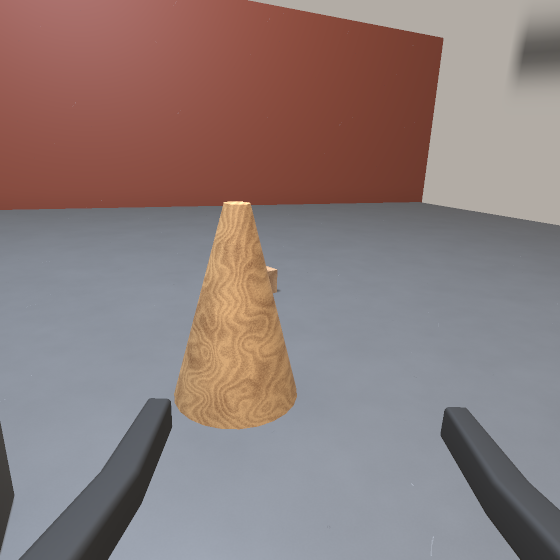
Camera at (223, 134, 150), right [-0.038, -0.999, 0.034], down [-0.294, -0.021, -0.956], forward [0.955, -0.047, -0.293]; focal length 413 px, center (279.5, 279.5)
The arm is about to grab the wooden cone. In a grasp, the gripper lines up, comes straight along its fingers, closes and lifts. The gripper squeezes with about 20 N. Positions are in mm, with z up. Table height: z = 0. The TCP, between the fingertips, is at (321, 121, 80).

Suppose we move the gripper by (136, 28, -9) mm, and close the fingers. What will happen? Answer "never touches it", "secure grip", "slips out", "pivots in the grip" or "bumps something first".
secure grip

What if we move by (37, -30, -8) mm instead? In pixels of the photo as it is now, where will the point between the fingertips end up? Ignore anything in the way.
(377, 376)

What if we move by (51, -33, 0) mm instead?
(376, 339)

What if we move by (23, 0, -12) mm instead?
(298, 407)

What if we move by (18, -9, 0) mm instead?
(328, 383)
